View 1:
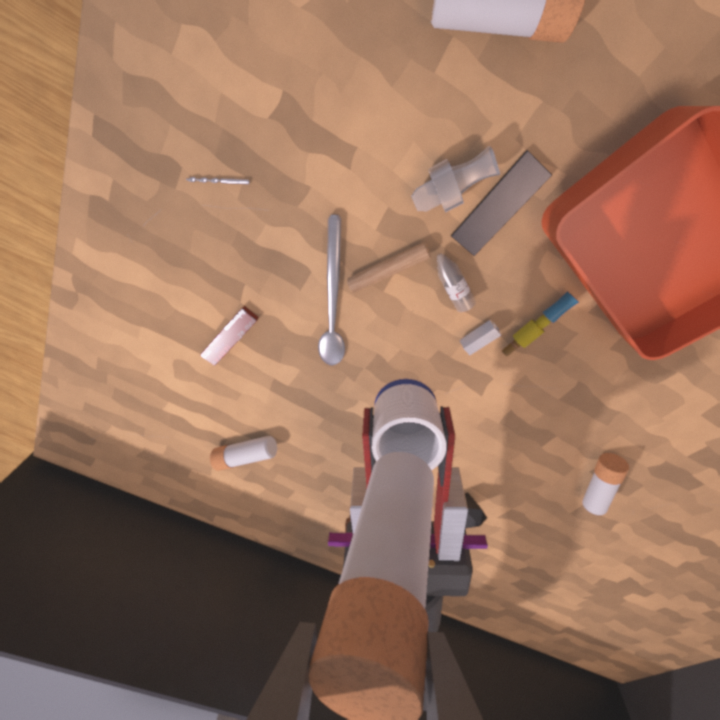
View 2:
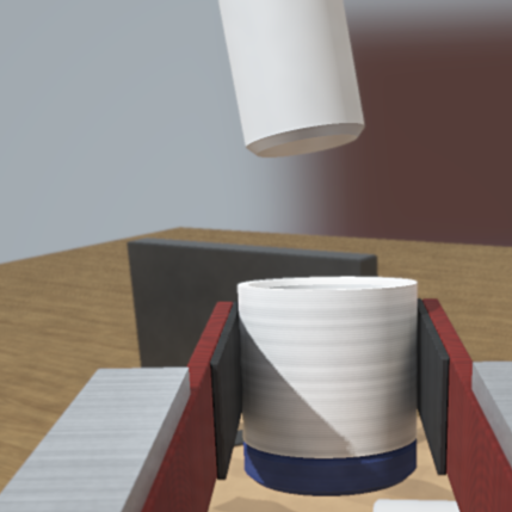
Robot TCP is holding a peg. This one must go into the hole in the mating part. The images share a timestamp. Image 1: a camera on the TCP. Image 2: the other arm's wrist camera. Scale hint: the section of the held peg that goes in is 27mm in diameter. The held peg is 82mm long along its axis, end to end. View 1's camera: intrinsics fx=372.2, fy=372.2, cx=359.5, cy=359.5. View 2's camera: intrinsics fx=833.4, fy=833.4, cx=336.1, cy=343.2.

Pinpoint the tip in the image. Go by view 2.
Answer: (307, 146)
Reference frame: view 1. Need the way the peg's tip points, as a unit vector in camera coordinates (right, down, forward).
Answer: [0.23, -0.40, 0.89]
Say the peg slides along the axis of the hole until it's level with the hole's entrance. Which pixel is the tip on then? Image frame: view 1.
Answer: (401, 432)
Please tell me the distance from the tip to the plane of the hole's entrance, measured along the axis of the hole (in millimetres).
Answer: 30 mm
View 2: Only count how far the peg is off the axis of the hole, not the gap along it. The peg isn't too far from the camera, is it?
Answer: Yes, it is.
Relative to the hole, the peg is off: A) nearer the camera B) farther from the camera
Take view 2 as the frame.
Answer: B
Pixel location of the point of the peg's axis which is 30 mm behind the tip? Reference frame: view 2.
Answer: (282, 10)
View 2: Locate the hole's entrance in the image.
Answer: (327, 283)
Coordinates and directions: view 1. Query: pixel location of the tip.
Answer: (403, 474)
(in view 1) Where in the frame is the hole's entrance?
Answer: (408, 448)
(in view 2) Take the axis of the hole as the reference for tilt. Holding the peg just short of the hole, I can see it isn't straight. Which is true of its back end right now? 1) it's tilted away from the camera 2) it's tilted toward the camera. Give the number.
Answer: 1
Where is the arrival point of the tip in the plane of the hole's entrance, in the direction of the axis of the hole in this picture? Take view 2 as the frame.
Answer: (309, 280)
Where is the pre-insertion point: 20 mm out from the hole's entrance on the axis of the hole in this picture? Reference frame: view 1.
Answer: (411, 475)
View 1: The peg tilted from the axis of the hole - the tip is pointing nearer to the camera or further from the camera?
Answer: further
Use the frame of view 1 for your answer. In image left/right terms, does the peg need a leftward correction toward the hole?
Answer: No
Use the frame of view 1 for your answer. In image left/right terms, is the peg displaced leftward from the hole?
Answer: Yes
